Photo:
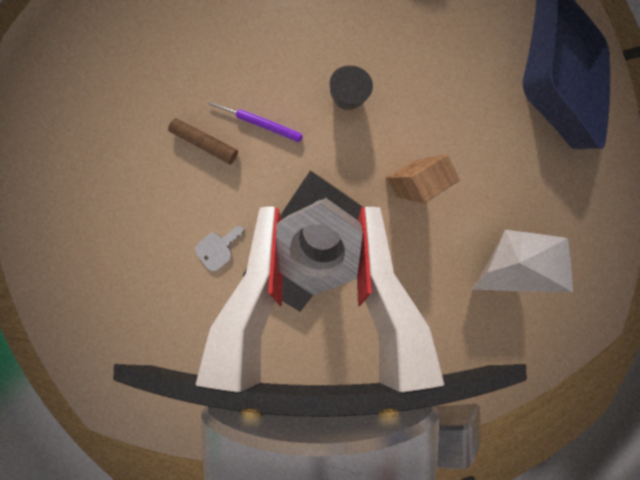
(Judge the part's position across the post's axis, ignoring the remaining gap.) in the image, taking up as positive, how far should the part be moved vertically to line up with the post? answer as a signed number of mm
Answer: +0.9 mm

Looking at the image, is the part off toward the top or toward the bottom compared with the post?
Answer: It's off toward the bottom of the image.

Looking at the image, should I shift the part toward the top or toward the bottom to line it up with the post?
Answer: Shift it toward the top of the image.

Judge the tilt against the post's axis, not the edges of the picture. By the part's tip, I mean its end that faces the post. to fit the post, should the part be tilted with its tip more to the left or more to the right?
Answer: left
